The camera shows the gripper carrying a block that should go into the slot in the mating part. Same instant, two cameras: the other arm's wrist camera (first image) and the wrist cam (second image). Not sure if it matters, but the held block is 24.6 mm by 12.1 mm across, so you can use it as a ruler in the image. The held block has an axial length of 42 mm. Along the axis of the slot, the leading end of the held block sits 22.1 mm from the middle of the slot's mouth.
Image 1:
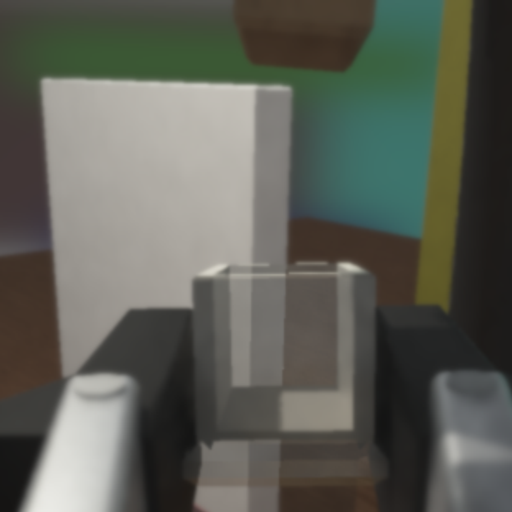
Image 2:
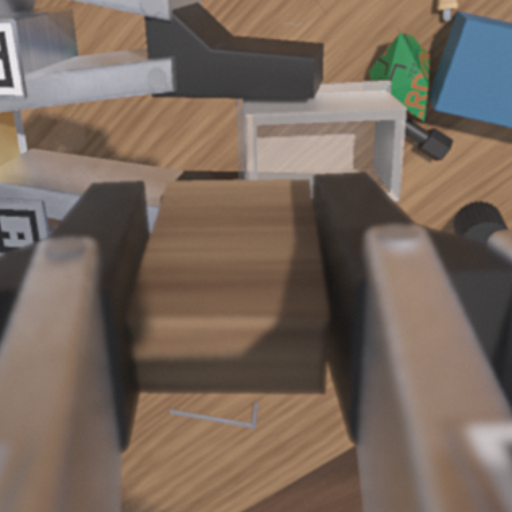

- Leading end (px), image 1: (299, 53)
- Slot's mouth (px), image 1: (283, 268)
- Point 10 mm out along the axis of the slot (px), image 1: (282, 188)
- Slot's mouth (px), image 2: (325, 159)
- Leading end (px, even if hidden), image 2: (239, 209)
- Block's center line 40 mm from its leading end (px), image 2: (228, 351)
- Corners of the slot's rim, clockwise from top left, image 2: (256, 125), (395, 119), (390, 192), (257, 198)
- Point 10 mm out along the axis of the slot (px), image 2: (332, 174)
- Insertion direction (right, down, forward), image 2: [0.00, -0.41, 0.91]
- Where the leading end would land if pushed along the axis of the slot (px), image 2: (236, 171)
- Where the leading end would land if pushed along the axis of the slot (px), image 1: (300, 275)
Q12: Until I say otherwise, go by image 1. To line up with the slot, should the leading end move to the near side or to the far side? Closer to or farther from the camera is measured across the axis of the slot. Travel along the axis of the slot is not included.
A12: Far side
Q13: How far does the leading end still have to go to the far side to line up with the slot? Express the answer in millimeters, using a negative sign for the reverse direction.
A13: 18
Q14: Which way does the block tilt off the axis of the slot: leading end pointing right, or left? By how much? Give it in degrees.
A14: Left, 5.8°
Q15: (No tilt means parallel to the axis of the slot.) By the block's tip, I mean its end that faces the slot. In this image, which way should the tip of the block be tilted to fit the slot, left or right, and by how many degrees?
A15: Right, 5.8 degrees
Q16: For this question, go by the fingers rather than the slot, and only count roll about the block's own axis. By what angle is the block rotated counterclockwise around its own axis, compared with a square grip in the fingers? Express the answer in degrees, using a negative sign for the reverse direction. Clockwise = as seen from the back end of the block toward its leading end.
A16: 0.2
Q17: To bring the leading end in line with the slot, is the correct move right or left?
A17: Left
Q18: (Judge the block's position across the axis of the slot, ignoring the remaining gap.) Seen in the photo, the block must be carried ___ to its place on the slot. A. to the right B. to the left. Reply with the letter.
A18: B
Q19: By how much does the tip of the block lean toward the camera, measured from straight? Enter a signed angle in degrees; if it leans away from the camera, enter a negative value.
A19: -3.6°
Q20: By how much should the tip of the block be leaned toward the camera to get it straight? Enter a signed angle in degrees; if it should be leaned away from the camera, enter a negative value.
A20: 3.6°
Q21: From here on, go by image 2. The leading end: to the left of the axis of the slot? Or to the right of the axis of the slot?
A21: Left
